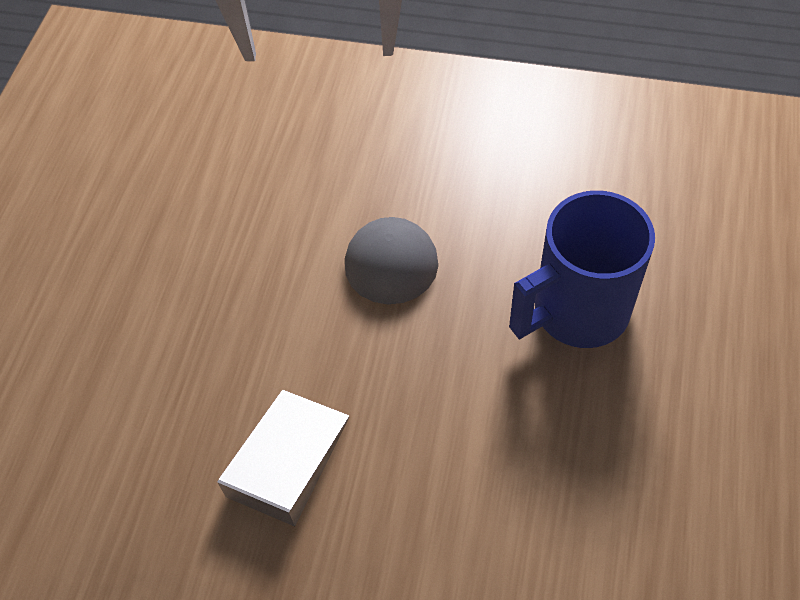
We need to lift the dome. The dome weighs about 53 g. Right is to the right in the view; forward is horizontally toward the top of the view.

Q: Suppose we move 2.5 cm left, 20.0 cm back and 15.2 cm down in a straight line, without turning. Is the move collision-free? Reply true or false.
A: true
